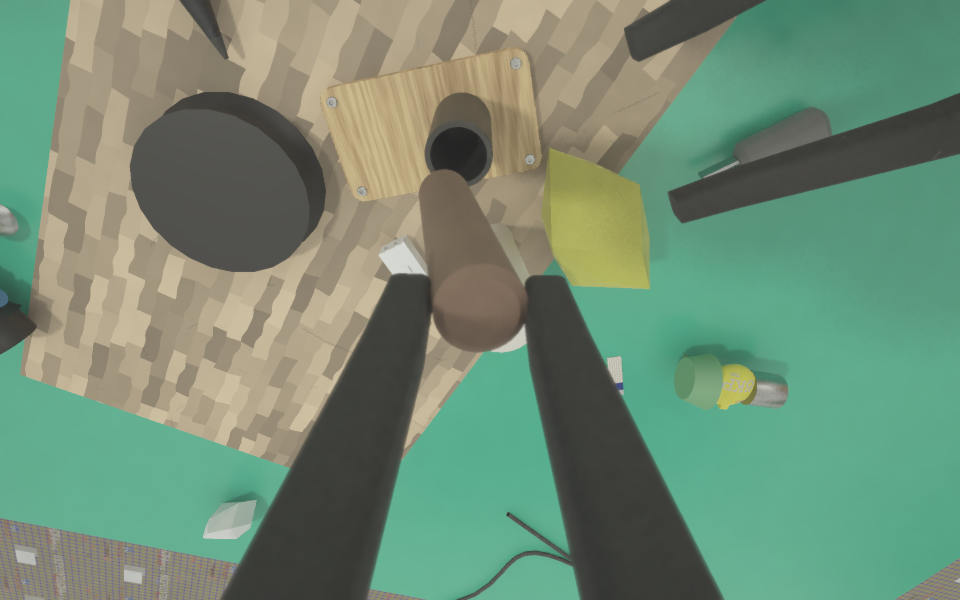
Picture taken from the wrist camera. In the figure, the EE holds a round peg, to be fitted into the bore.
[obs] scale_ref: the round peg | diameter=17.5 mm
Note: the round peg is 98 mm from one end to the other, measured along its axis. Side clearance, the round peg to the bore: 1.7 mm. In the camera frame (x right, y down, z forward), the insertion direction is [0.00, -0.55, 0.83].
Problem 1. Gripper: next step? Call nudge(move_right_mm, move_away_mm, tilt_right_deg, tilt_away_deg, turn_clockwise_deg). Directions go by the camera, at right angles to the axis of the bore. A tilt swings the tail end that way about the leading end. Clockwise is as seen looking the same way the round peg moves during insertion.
nudge(3.3, -8.2, -6, 11, 0)
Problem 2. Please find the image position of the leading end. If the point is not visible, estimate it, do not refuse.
(444, 194)
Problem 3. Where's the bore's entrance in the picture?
(458, 155)
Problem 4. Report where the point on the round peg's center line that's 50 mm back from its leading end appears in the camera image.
(457, 235)
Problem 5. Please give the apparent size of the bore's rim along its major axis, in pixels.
57 px
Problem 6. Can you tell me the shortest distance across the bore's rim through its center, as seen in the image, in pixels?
55 px
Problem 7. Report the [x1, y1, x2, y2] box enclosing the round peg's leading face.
[424, 174, 463, 213]
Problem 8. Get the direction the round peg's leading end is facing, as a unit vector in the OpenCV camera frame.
[-0.13, -0.40, 0.91]
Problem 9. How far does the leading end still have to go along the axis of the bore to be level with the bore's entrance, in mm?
17.7 mm
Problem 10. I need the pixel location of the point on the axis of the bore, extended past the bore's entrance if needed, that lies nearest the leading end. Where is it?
(456, 173)
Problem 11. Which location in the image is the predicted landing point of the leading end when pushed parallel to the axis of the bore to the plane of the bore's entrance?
(446, 175)
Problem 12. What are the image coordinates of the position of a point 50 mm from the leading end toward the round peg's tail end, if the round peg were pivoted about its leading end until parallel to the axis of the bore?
(432, 267)
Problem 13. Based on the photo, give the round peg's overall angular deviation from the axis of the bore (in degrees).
13 degrees
